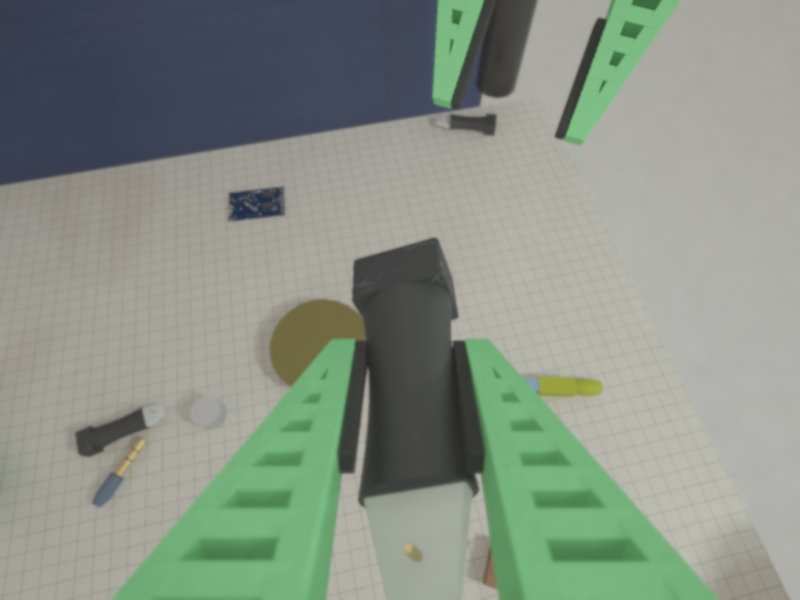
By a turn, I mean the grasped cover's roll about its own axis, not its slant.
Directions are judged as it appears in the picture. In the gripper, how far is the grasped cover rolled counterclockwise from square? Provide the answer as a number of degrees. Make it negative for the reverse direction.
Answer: 18
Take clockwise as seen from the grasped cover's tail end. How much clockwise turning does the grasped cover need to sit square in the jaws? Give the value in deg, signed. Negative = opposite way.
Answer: 18
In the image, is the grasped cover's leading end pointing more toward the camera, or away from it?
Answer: Away
